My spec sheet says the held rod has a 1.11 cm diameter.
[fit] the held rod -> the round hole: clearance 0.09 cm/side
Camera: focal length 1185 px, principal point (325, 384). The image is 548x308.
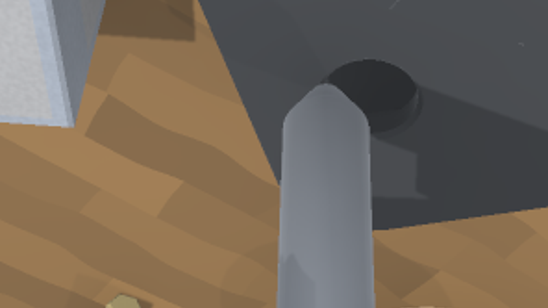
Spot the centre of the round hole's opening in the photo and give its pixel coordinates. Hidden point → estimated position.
(369, 101)
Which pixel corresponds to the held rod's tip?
(325, 96)
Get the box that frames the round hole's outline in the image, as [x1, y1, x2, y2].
[321, 63, 417, 136]
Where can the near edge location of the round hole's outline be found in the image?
(372, 63)
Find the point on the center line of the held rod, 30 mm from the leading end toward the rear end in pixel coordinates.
(325, 264)
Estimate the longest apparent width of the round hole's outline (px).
96 px
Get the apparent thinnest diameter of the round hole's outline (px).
73 px
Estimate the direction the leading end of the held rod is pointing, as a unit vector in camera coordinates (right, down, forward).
[0.00, -0.79, 0.61]
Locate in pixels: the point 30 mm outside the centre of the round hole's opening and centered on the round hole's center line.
(360, 275)
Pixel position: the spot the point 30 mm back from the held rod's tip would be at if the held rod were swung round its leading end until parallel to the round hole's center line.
(311, 274)
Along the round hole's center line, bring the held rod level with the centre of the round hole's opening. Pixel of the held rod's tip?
(326, 87)
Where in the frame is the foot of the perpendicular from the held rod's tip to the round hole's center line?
(368, 110)
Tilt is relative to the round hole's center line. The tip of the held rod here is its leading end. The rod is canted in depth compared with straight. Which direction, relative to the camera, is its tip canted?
Away from the camera
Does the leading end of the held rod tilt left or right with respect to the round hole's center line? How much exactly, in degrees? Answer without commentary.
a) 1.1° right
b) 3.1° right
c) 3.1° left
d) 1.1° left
c
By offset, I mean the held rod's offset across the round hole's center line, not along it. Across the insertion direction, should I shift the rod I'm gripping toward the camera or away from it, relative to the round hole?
I should shift it away from the camera.
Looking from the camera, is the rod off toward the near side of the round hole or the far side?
Near side
